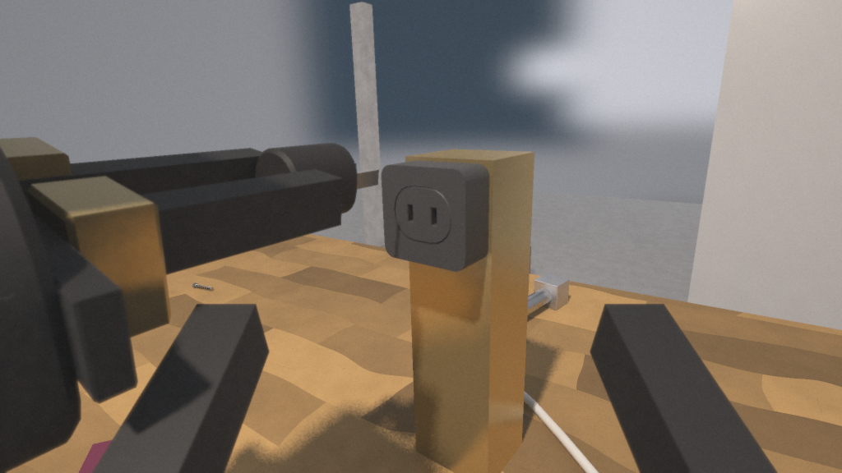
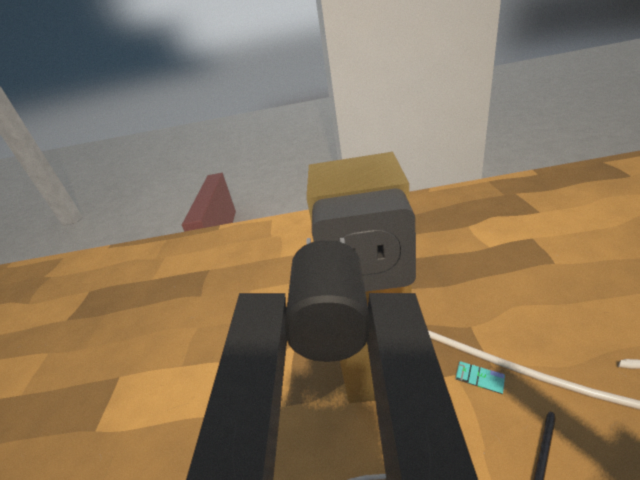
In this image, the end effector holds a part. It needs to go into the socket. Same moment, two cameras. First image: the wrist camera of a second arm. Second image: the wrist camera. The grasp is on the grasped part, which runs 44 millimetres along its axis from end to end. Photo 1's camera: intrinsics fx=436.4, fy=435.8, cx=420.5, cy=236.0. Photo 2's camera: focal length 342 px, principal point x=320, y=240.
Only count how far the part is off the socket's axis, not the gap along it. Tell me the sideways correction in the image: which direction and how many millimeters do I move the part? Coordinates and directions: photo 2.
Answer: Right, 16.5 mm
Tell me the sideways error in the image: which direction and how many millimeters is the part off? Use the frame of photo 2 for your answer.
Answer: Left, 16.5 mm
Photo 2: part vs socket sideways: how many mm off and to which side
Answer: 16.5 mm, left
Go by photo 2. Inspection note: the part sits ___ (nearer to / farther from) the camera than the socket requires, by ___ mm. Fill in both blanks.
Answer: Nearer to, 18.6 mm
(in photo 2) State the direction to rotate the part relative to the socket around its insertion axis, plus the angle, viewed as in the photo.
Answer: counterclockwise, 9°
